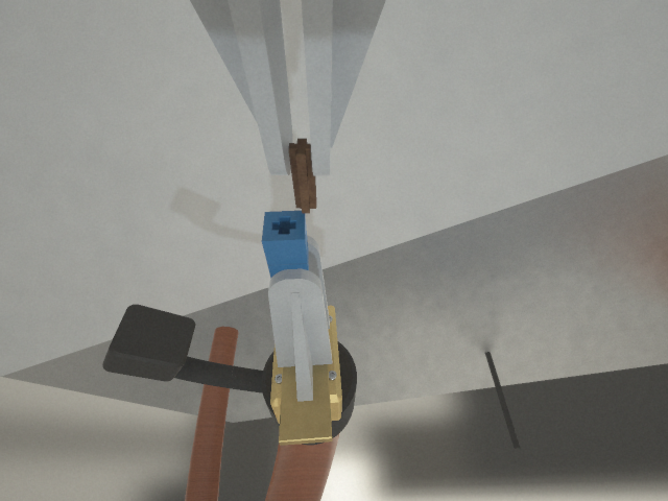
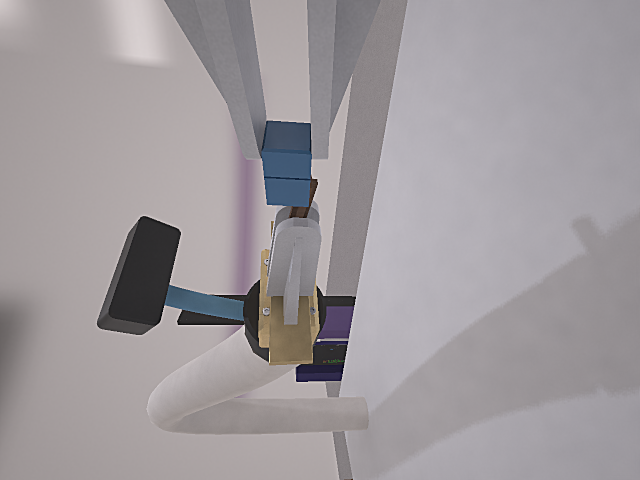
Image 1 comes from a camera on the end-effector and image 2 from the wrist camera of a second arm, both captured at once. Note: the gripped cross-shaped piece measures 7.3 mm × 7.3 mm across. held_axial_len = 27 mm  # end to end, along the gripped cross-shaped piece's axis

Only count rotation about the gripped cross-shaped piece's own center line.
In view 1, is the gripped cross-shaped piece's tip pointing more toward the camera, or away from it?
away
